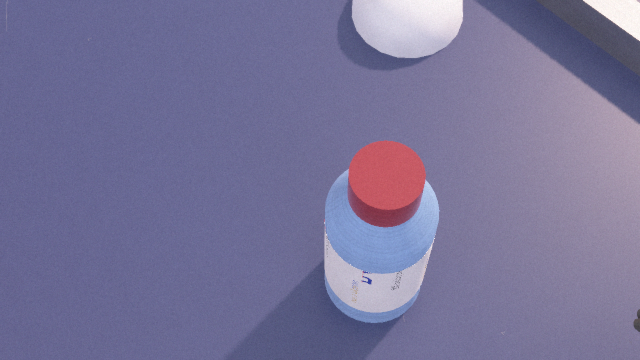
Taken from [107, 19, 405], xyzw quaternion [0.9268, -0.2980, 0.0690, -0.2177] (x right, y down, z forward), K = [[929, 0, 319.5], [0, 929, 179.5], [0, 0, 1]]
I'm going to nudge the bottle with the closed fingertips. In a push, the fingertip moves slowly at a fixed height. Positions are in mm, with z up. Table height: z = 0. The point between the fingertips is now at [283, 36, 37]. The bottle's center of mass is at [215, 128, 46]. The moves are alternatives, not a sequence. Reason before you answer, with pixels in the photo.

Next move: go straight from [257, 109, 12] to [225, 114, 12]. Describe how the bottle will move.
Center of mass: [378, 238]
Path: [474, 247] to [412, 278]
The push is 12 mm up, and the edge of the base is 22 mm past the center of mass.
Tipping takes table friction over about 1.8, and most tables have less.
Answer: It slides along, and stays upright.

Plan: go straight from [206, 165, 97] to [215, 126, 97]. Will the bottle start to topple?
Center of mass: [378, 238]
Path: [309, 124] to [390, 187]
The push is 97 mm up, and the edge of the base is 22 mm past the center of mass.
Tipping takes table friction over about 0.2, and most tables have more.
Answer: Yes.

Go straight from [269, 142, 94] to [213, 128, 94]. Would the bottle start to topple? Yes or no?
Center of mass: [378, 238]
Path: [474, 88] to [382, 190]
The push is 94 mm up, and the edge of the base is 22 mm past the center of mass.
Tipping takes table friction over about 0.2, and most tables have more.
Answer: Yes
